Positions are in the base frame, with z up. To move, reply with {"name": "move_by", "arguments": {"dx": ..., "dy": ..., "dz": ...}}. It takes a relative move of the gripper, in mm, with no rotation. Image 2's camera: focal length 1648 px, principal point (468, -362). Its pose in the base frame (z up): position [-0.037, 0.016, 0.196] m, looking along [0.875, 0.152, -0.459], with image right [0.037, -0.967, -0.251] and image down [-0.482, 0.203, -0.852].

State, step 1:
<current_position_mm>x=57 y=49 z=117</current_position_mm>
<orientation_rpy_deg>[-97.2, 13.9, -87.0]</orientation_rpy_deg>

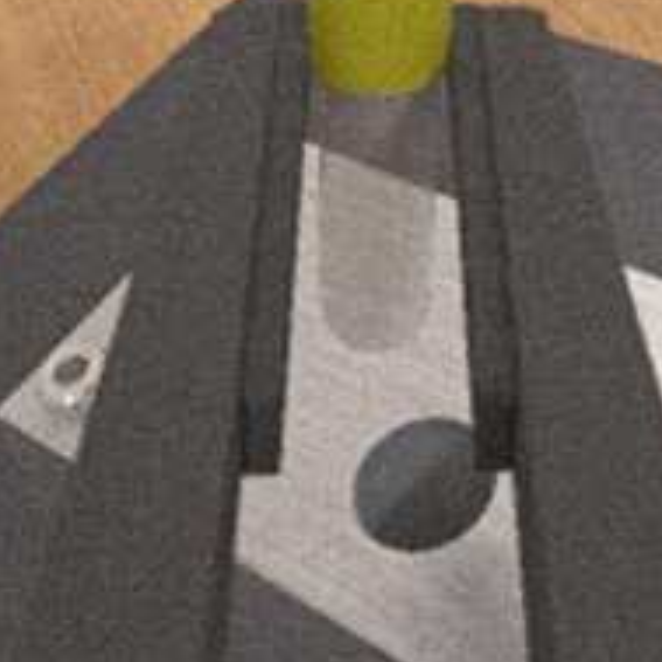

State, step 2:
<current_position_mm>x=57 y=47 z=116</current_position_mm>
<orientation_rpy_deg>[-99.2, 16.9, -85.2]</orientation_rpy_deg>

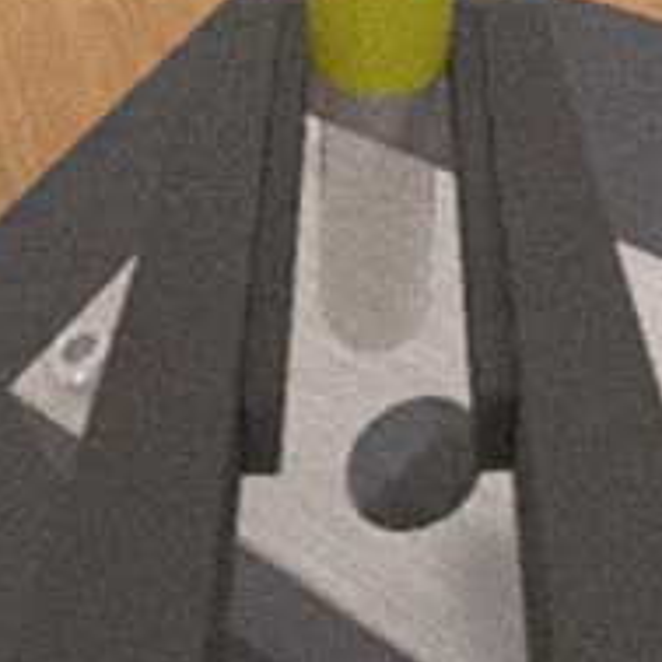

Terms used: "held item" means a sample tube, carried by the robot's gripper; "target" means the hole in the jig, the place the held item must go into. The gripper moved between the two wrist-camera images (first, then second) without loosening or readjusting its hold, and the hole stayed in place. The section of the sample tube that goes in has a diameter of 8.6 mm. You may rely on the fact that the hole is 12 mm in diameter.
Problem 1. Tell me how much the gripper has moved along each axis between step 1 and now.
x=0 y=-2 z=-1
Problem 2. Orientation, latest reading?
[-99.2, 16.9, -85.2]
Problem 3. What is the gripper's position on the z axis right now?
116
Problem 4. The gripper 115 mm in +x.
{"name": "move_by", "arguments": {"dx": 115, "dy": 0, "dz": 0}}
